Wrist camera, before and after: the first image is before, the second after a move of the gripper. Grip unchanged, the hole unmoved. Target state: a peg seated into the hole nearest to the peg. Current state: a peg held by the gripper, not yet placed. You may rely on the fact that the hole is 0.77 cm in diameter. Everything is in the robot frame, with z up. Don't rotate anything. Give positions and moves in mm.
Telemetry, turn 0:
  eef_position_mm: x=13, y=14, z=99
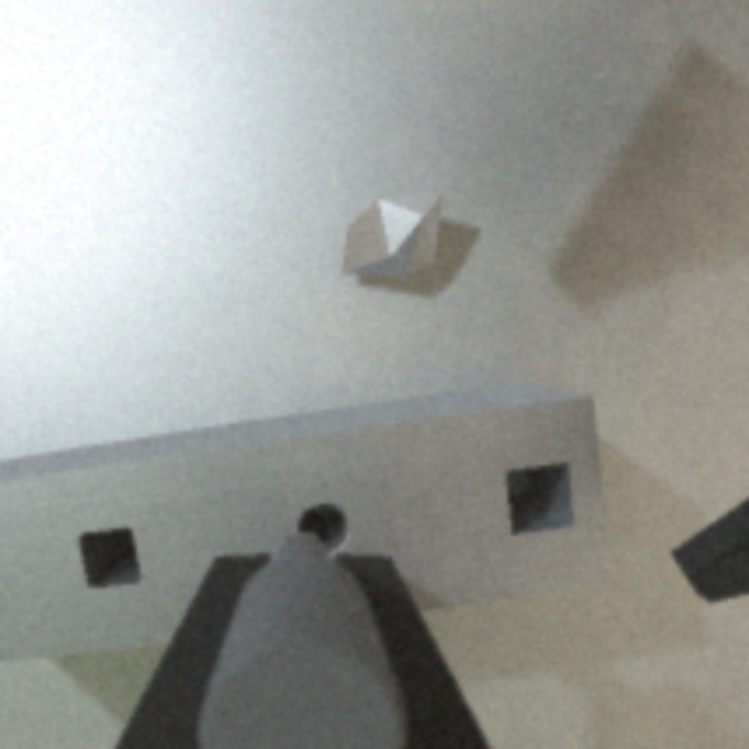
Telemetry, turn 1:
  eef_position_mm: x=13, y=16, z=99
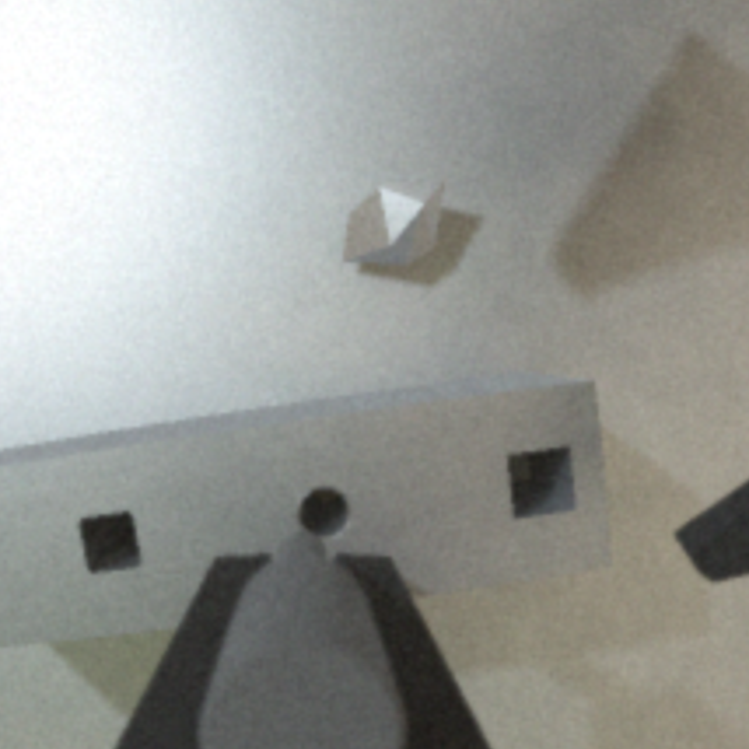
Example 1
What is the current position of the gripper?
x=13, y=16, z=99
